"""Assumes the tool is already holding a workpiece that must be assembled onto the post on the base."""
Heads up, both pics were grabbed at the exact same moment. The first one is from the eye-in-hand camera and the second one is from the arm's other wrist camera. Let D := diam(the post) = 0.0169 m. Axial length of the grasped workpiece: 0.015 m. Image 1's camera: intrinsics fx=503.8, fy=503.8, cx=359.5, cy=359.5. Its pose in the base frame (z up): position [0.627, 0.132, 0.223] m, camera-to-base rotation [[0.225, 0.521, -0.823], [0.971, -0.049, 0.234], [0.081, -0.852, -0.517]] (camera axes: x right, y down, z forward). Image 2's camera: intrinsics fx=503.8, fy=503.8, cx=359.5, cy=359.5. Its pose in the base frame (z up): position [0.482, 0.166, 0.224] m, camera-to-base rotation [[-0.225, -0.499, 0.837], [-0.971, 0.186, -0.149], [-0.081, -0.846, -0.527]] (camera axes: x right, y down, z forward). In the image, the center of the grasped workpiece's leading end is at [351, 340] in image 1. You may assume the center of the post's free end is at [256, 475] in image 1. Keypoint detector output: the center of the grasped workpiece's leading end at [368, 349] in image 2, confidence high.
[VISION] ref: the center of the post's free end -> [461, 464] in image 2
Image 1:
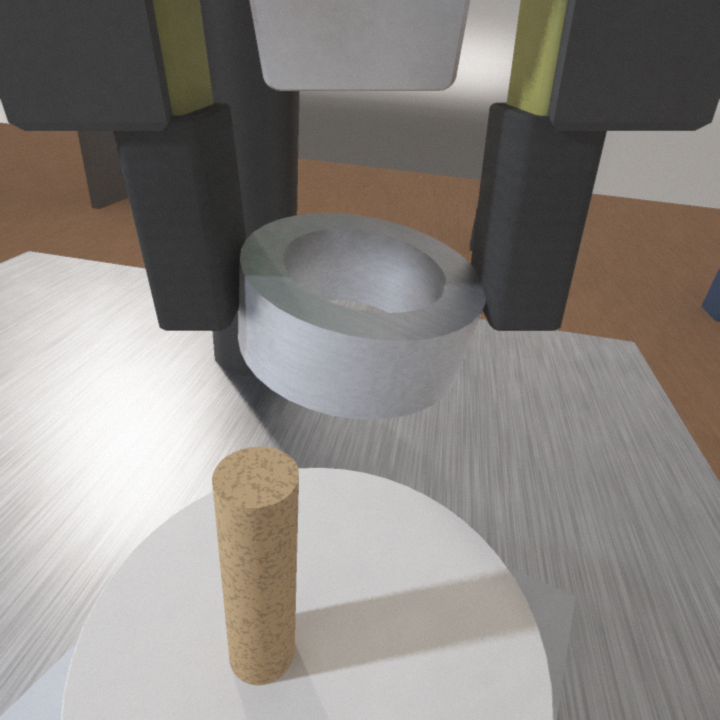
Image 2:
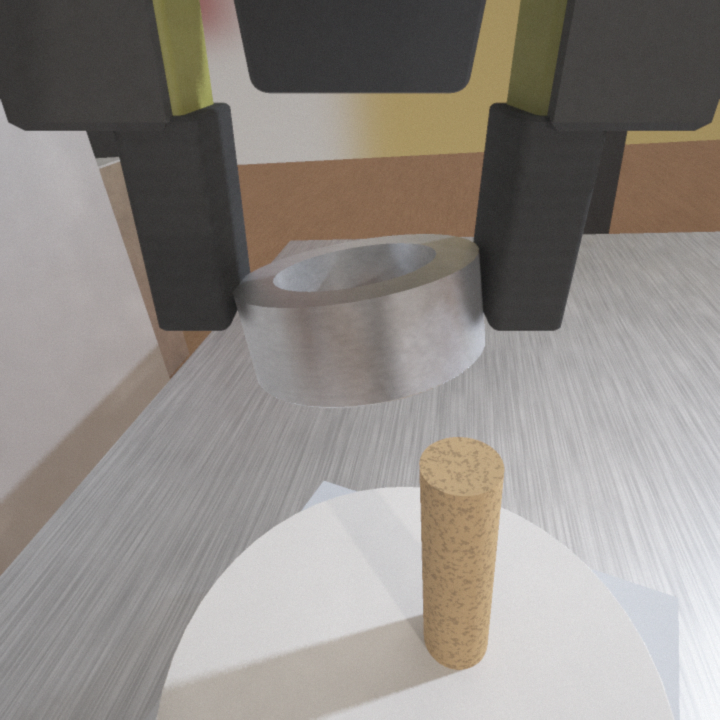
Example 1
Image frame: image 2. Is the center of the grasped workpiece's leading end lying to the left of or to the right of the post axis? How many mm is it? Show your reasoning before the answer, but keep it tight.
Lower end at [368, 349], post at [461, 464]
Gap along the axis ≈ 30.2 mm
Pushed straight on, it lands at [379, 479]
Its miss has a component of 81.7 px to the left
Scale that way ≈ 5.01 px/mm
Offset = 81.7 / 5.01 = 16.3 mm
=> Left, 16.3 mm
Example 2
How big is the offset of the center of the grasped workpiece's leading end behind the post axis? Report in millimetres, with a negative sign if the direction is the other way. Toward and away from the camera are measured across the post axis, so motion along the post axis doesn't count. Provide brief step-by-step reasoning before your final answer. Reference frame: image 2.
Image 2: lower end at [368, 349], post at [461, 464]
Image 1: lower end at [351, 340], post at [256, 475]
Let g be the gap along the axis, d the offset away from image 2's camera, and s the offset to the right in image 2
s ≈ -16.3 mm
In image 2 it looks 17.7 mm out along the axis: 0.72 g + 0.69 d + 0.07 s = 17.7
In image 1 it looks 21.4 mm out along the axis: 0.72 g - 0.67 d + 0.19 s = 21.4
Solving: g = 30.2 mm, d = -4.2 mm
=> -4.2
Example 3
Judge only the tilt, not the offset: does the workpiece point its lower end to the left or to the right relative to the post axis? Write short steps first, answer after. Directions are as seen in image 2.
Lower end at [368, 349]
10 mm back along its center line: [358, 293]
If it were straight, that would be at [364, 295]
The difference has a component of 6.1 px to the left
At about 6.28 px/mm, that's 6.1 / 6.28 = 1.0 mm
Its top leans asin(1.0 / 10) = 6° that way, so its lower end points to the right
=> Right
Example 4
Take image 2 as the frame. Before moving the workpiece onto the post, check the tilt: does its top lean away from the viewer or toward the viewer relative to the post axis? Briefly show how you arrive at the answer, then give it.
If it were straight, the workpiece would be seen about 59° from end-on
It's seen about 67° from end-on
Its top leans 67 - 59 = 8° away from the viewer, so its lower end points toward the viewer
=> Away
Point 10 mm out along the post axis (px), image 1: [254, 436]
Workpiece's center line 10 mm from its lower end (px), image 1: [361, 291]
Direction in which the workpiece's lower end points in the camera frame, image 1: [-0.17, 0.77, 0.62]
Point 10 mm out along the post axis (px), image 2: [462, 426]
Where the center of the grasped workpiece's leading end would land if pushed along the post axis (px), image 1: [340, 470]
